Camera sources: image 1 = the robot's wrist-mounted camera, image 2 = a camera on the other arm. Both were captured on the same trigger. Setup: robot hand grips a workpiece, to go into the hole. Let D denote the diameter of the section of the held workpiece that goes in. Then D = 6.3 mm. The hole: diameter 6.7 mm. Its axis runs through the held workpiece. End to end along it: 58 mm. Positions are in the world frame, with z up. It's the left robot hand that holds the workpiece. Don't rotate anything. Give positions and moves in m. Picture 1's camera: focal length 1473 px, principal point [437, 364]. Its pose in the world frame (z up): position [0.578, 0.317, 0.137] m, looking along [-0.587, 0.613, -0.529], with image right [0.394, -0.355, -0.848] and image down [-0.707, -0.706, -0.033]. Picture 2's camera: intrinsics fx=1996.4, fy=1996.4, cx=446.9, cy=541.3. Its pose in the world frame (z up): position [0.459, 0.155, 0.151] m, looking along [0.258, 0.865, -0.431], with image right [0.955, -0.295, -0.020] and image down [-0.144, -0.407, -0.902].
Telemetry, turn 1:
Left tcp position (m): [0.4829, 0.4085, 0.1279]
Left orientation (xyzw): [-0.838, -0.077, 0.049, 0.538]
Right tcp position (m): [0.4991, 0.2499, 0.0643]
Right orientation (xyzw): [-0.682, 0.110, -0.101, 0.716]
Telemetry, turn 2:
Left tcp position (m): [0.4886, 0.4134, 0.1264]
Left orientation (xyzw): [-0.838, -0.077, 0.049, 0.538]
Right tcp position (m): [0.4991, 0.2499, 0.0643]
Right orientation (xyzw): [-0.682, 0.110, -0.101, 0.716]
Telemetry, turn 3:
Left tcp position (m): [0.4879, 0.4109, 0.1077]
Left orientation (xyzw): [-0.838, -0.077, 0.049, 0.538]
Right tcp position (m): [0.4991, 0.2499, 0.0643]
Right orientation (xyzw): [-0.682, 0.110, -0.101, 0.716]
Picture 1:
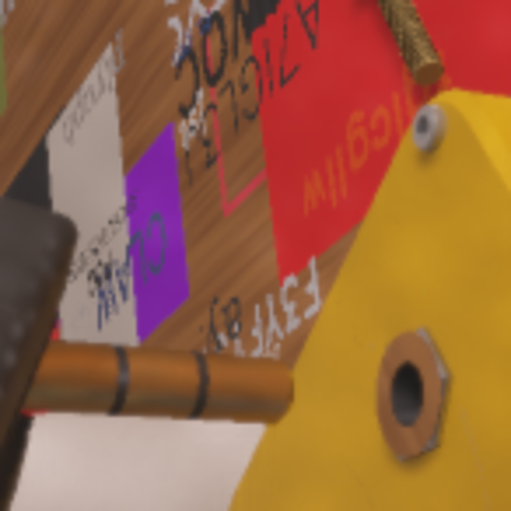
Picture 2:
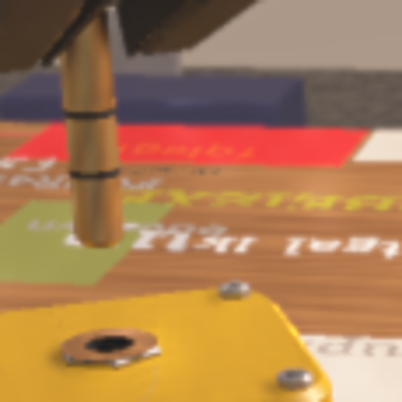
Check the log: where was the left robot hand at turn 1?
[0.4829, 0.4085, 0.1279]

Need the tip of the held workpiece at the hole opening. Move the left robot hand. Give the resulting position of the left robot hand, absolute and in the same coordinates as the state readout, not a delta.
[0.4879, 0.4110, 0.0941]
